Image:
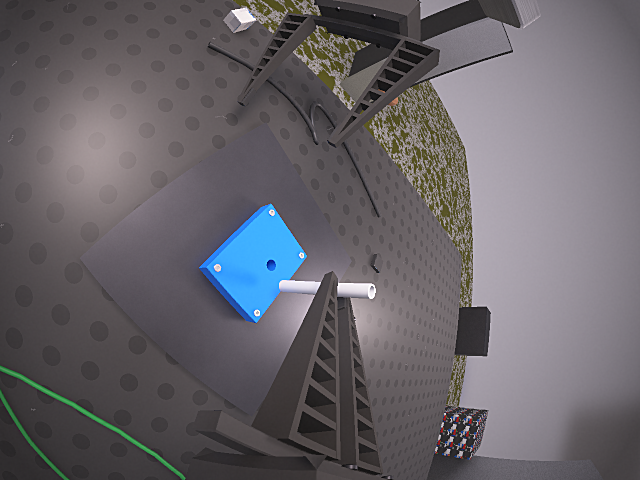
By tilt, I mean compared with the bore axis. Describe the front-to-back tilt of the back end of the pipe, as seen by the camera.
Leaning away from the camera
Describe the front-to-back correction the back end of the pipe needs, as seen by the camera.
Leaning toward the camera
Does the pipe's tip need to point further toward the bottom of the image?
Yes
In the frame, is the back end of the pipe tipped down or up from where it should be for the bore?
down
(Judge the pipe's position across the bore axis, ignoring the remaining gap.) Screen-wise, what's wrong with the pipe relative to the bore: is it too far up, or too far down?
It's too far down on the screen.
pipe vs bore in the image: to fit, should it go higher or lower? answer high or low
high
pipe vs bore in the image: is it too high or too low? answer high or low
low
